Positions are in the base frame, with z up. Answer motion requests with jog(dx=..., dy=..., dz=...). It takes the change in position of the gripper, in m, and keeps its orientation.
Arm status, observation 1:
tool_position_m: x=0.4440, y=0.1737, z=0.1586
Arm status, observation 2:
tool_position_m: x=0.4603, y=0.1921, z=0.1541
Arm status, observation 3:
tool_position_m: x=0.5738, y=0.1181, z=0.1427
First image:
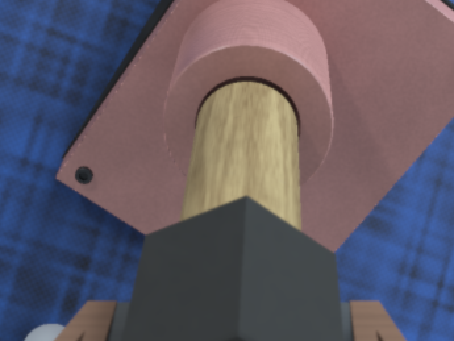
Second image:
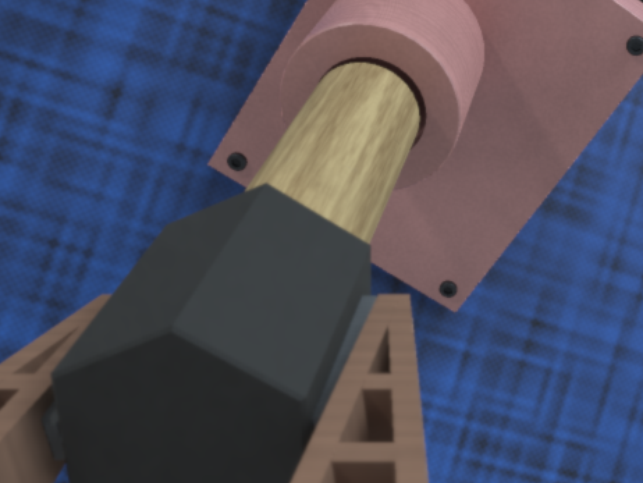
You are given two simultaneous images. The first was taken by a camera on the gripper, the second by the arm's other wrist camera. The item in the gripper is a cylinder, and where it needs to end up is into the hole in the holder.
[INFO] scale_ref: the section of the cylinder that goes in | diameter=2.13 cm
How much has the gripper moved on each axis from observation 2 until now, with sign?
x=0.1135, y=-0.0740, z=-0.0114

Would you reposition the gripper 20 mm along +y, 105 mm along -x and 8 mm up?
jog(dx=-0.1050, dy=0.0200, dz=0.0080)
